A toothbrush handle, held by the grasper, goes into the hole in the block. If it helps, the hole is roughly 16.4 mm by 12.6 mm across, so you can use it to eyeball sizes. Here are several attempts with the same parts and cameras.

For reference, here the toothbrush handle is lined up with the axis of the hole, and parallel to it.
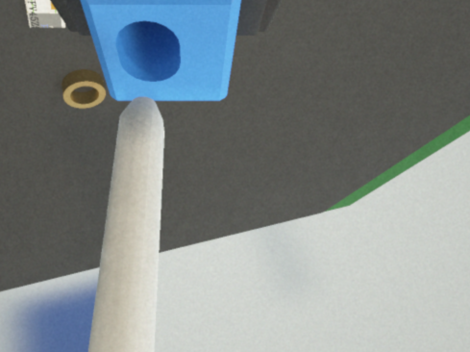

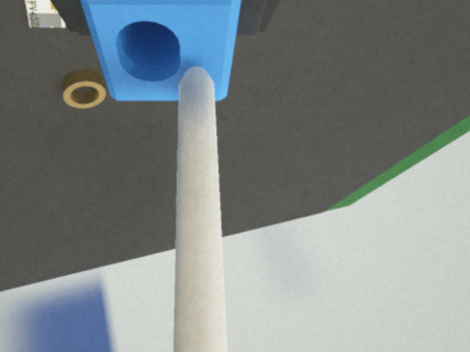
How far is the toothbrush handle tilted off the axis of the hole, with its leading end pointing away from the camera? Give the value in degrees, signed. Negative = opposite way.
0

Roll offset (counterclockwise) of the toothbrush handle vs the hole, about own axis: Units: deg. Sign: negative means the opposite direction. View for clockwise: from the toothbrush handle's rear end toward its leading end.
1

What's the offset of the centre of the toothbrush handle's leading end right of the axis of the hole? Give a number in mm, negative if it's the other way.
10

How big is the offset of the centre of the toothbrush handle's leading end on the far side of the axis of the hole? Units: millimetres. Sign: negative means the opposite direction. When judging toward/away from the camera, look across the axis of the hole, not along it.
6
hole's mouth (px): (149, 54)
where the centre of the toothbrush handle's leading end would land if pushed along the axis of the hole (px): (196, 76)
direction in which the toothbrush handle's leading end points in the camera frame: [0.00, -0.85, 0.53]
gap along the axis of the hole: 0 mm

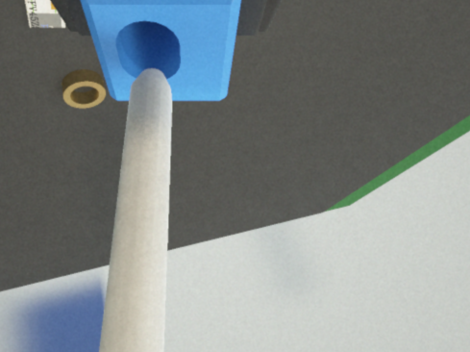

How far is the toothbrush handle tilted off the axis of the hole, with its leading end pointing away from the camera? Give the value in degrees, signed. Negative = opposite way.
0

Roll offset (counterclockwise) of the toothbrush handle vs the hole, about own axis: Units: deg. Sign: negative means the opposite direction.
0

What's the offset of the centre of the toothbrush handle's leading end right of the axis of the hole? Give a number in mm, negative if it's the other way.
1

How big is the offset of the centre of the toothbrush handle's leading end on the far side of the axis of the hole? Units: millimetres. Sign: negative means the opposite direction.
0
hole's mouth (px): (149, 54)
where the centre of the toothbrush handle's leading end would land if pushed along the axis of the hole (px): (155, 54)
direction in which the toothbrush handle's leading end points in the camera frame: [0.00, -0.85, 0.53]
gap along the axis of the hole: 7 mm

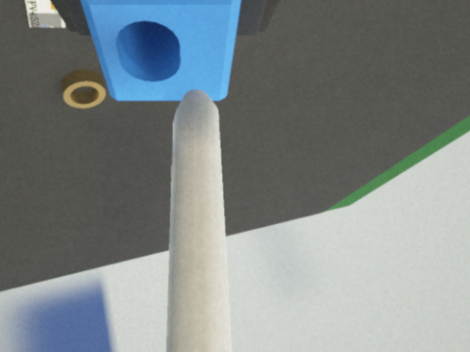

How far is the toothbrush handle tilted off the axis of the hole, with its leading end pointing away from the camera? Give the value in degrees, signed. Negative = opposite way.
0

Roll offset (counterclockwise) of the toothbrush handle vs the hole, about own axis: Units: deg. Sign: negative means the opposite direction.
-10

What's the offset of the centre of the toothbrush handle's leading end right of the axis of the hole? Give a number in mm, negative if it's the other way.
9

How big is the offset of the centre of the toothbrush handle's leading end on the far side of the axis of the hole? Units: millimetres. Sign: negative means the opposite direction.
-1
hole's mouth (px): (149, 54)
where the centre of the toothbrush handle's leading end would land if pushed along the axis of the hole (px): (194, 53)
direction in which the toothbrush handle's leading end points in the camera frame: [0.00, -0.85, 0.53]
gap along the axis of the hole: 12 mm

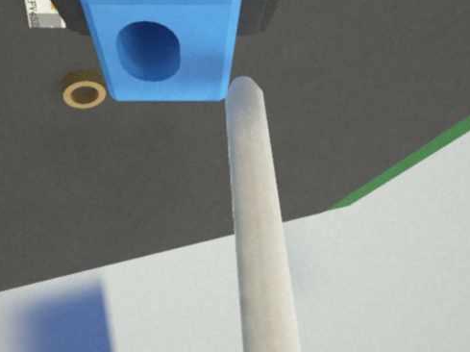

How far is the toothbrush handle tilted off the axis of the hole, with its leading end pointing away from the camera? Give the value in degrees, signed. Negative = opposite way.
0

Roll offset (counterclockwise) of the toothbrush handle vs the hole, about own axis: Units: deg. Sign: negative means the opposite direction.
6

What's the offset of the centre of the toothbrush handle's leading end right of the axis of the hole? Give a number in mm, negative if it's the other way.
19

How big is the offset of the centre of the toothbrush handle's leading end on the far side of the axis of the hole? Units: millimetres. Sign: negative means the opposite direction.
5
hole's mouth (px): (149, 54)
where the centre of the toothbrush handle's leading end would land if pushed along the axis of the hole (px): (240, 70)
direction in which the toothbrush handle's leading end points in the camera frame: [0.00, -0.85, 0.53]
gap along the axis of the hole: 5 mm

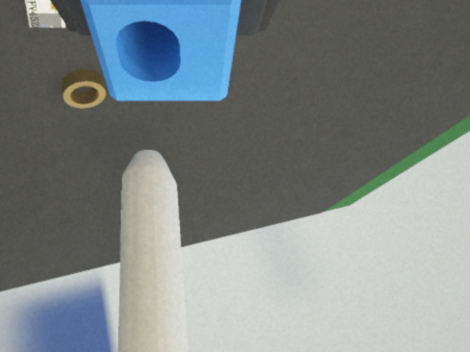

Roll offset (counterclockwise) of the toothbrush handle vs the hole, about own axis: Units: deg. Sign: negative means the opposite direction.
14

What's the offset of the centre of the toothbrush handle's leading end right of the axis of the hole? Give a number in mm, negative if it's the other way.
2

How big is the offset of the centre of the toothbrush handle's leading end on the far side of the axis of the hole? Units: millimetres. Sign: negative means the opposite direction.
0
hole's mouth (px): (149, 54)
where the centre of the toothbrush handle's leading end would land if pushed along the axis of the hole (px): (157, 55)
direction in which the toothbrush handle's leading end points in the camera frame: [-0.08, -0.85, 0.53]
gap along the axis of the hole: 24 mm

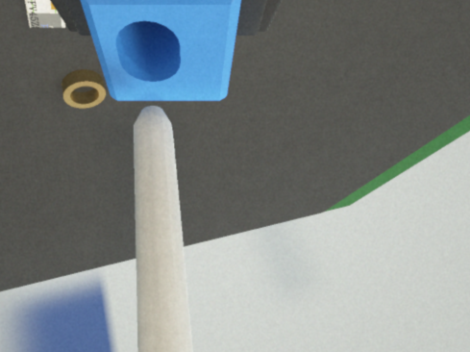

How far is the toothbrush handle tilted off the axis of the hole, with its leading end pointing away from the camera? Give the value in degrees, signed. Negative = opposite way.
1

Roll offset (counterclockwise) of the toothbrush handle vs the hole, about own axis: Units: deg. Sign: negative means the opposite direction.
2

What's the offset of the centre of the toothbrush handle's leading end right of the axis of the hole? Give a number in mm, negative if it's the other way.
2

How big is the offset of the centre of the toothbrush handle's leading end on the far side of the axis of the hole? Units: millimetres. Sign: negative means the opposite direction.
6
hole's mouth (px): (149, 54)
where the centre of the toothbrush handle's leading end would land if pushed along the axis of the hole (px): (155, 76)
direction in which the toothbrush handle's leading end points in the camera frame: [-0.10, -0.84, 0.53]
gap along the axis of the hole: 11 mm

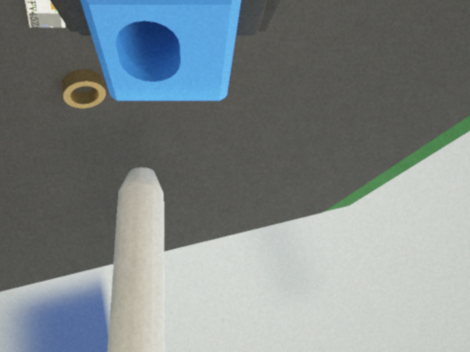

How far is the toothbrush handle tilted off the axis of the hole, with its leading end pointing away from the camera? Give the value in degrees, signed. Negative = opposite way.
1

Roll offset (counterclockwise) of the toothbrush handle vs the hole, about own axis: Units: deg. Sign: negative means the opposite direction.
-2

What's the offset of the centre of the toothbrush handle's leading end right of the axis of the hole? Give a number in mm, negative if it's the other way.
1

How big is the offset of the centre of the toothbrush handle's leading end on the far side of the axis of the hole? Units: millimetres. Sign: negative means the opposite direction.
5
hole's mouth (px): (149, 54)
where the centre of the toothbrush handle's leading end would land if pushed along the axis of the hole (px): (151, 70)
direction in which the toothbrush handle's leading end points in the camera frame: [-0.05, -0.85, 0.53]
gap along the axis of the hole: 25 mm
